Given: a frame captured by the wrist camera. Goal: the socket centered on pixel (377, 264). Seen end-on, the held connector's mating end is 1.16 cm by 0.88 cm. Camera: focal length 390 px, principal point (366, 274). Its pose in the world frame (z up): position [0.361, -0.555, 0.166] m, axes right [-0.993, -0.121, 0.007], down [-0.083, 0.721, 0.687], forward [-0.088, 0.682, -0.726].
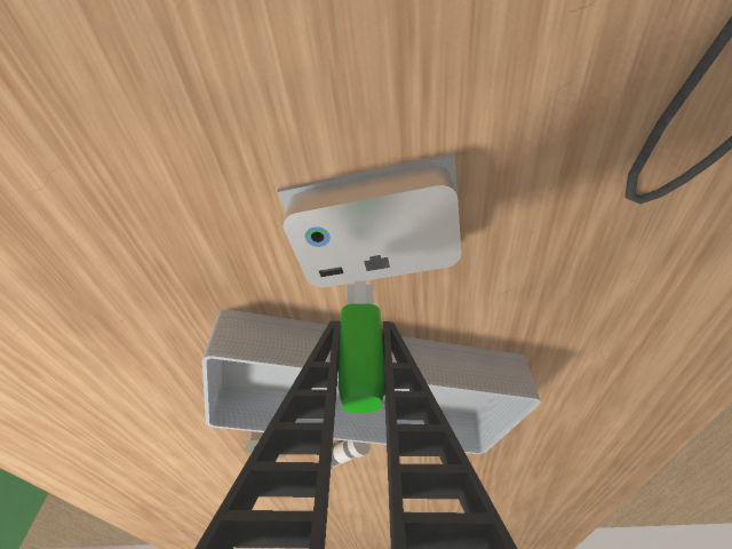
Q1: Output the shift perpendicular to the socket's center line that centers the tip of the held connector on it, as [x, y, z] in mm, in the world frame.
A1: [-8.7, 2.5, 0.0]
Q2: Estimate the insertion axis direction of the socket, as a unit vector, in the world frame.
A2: [0.00, 0.00, -1.00]
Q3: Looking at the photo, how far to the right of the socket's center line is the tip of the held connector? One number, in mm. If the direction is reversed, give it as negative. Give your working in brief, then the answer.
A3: Tip at (360, 288), socket at (377, 264)
Gap along the axis ≈ 20.5 mm
Pushed straight in, it lands at (360, 259)
Its miss has a component of 16.7 px to the left
Scale that way ≈ 2.01 px/mm
Offset = 16.7 / 2.01 = 8.3 mm
=> -8.3
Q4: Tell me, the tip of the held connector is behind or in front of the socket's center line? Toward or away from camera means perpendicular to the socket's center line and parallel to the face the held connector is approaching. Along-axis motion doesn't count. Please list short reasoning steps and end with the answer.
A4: Tip at (360, 288), socket at (377, 264)
Gap along the axis ≈ 20.5 mm
Pushed straight in, it lands at (360, 259)
Its miss has a component of 5.5 px toward the viewer
Scale that way ≈ 1.5 px/mm
Offset = 5.5 / 1.5 = 3.7 mm
=> In front
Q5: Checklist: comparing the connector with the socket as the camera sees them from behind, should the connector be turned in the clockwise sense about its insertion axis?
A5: No
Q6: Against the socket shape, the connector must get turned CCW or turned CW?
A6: CCW
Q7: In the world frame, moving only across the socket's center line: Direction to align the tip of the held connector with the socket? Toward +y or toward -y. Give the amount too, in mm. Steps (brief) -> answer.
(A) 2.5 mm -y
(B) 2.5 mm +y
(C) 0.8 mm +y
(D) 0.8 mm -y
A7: Move to the right ≈ 8.3 mm, along [-0.99, -0.14, 0.00]
Move away from the viewer ≈ 3.7 mm, along [-0.14, 0.99, 0.00]
y: 8.3 × -0.14 + 3.7 × 0.99 = 2.5 mm
=> B
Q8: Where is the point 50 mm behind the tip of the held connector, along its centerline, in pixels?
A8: (361, 387)
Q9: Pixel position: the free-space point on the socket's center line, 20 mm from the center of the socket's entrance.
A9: (378, 293)
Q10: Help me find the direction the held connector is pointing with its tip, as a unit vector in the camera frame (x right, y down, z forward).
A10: [-0.02, -0.70, 0.72]
